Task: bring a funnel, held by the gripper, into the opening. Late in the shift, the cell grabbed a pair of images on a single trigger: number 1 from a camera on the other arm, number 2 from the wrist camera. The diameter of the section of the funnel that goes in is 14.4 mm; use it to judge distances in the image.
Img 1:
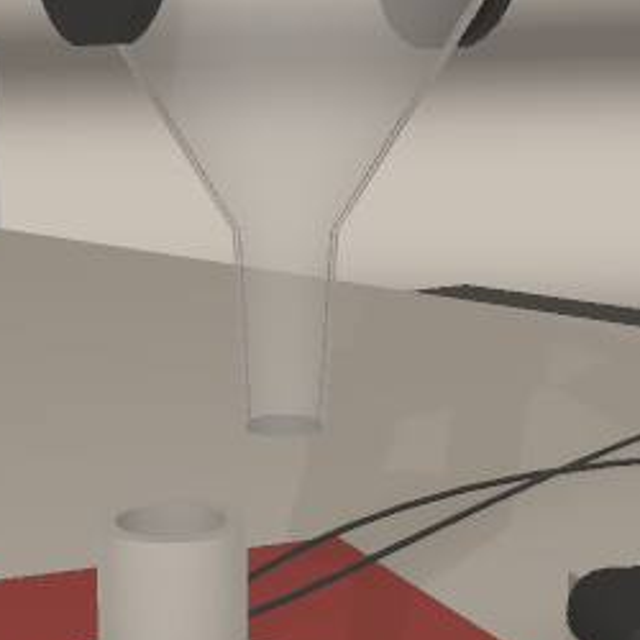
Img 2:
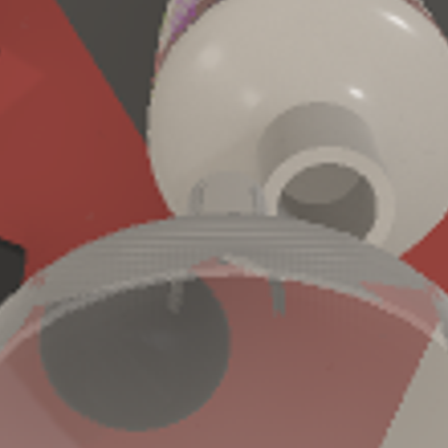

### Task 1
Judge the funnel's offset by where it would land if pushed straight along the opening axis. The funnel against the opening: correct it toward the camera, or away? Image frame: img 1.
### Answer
toward the camera

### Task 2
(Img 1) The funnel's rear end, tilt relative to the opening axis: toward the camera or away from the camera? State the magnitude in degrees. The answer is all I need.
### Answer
away, 1°

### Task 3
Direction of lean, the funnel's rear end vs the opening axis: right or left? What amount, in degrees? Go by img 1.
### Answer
0°
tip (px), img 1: (284, 427)
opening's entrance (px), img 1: (171, 519)
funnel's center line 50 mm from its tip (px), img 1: (286, 58)
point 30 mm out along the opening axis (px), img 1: (167, 307)
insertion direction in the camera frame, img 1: [0.02, 0.96, 0.26]
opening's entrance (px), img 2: (327, 209)
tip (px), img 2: (226, 206)
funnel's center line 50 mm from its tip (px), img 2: (228, 405)
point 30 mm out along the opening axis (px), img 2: (346, 304)
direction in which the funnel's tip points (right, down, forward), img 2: [0.00, -0.59, 0.81]
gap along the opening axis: 12.0 mm
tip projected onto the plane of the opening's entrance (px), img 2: (226, 174)
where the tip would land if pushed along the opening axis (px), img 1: (283, 508)

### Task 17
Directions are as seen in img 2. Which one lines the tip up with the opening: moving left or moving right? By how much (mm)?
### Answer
right, 14.9 mm

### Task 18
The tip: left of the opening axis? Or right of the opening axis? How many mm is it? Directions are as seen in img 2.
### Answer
left, 14.9 mm
